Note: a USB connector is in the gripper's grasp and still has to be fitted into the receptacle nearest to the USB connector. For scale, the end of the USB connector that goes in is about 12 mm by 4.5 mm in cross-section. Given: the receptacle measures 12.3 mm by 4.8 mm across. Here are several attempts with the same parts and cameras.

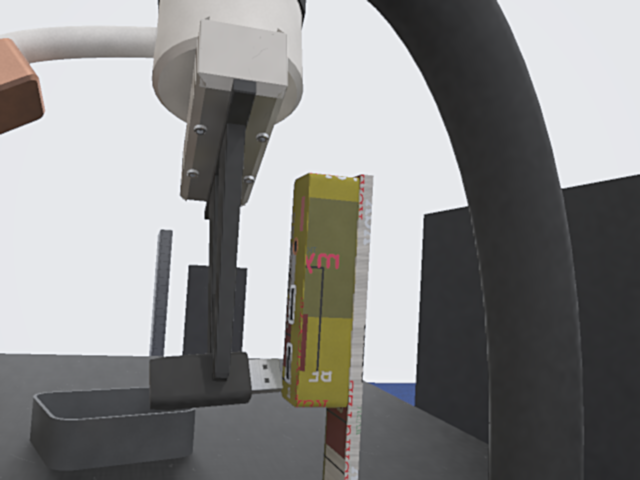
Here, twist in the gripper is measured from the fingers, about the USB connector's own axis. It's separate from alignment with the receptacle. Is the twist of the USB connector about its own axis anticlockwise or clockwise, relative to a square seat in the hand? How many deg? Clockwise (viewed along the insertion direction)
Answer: 8.0 degrees anticlockwise
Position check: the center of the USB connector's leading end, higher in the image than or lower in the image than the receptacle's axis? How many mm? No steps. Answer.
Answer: 4 mm lower
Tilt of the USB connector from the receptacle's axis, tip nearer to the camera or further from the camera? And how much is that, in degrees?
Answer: 1.0 degrees nearer
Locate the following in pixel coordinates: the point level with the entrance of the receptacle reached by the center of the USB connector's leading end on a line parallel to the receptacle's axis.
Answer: [287, 374]

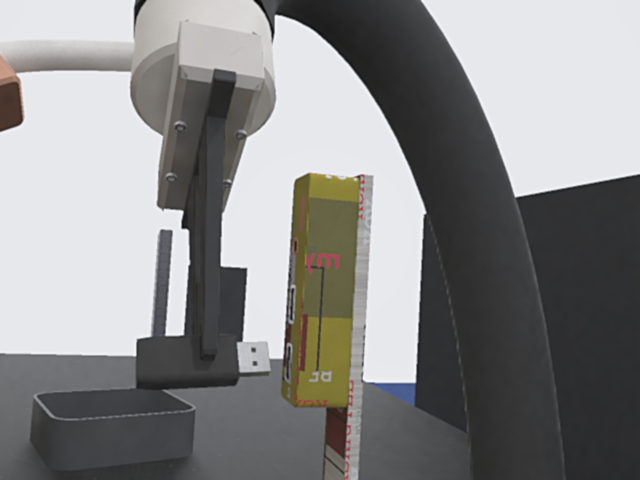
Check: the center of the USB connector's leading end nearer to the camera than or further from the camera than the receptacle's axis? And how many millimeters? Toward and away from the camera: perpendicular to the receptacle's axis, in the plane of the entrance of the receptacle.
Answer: 1 mm nearer
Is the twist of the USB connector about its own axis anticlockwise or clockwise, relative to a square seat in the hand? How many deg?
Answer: 1.1 degrees anticlockwise
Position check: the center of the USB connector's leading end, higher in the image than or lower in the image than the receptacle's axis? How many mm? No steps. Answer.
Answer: 1 mm higher
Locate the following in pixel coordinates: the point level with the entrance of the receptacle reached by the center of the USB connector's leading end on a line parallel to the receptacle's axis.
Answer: [289, 358]
